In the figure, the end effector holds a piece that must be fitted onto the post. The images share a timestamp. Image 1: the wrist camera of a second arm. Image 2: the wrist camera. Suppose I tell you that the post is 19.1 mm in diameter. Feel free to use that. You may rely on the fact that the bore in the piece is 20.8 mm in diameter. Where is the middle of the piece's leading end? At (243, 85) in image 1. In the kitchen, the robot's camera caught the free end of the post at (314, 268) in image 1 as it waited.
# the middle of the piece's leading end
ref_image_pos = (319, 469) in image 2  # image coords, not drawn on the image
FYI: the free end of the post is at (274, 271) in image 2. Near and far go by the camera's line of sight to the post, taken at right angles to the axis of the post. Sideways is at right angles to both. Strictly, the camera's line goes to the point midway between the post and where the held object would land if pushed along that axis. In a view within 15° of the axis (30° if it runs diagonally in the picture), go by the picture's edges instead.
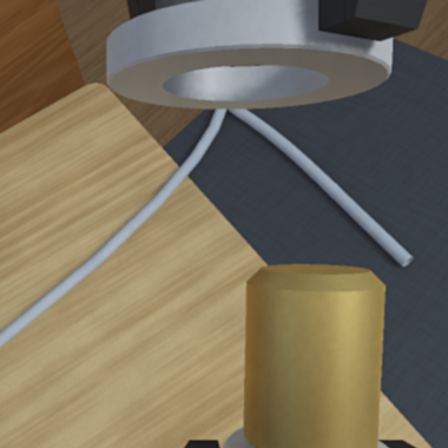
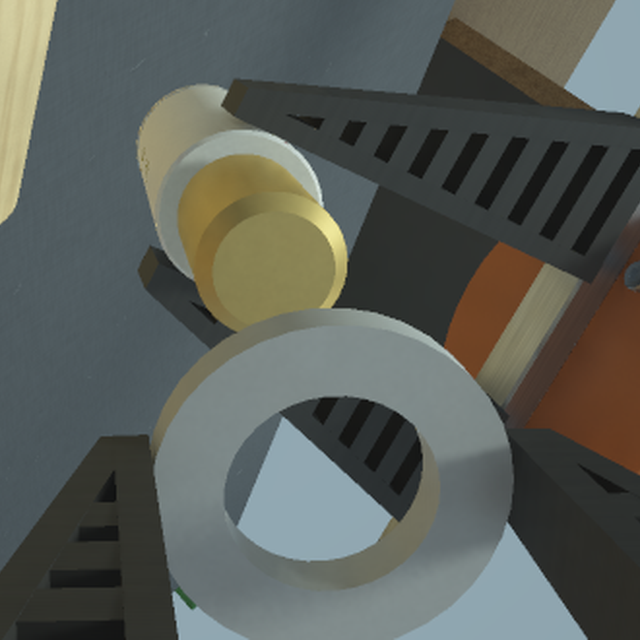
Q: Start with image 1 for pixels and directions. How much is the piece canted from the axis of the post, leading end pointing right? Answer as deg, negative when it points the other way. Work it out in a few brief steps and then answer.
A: Leading end at (243, 85)
10 mm back along its center line: (245, 3)
If it were straight, that would be at (245, 3)
The difference has a component of 0.0 px right
At about 8.09 px/mm, that's 0.0 / 8.09 = 0.0 mm
Its rear end leans asin(0.0 / 10) = 0° that way
Final answer: 0
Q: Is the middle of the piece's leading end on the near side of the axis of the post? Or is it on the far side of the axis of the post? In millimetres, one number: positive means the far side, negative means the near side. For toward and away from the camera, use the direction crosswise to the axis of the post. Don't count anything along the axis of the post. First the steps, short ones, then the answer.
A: Image 1: leading end at (243, 85), post at (314, 268)
Image 2: leading end at (319, 469), post at (274, 271)
Let g be the gap along the axis, d the offset away from image 1's camera, and s the offset to the right in image 1
s ≈ -9.9 mm
In image 1 it looks 23.1 mm out along the axis: 1.0 g + 0.09 d + 0.01 s = 23.1
In image 2 it looks 19.3 mm out along the axis: 0.37 g - 0.87 d - 0.33 s = 19.3
Solving: g = 23.9 mm, d = -8.2 mm
Final answer: -8.2
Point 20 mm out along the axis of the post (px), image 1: (318, 125)
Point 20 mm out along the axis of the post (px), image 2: (311, 334)
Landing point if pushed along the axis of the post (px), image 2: (273, 369)
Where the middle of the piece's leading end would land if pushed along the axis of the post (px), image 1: (240, 273)
